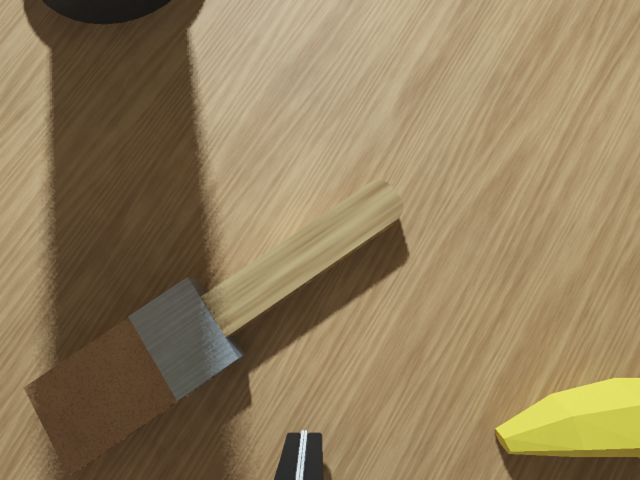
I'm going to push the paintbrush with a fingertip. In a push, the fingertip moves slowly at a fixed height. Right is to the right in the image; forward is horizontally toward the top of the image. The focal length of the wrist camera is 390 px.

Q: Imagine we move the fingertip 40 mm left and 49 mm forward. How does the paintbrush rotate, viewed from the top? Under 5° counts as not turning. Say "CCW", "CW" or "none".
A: none

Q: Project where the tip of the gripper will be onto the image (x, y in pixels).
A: [203, 313]

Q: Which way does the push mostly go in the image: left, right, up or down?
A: up

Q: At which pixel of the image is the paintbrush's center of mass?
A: [210, 321]

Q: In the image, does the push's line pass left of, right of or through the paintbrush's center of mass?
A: Through it
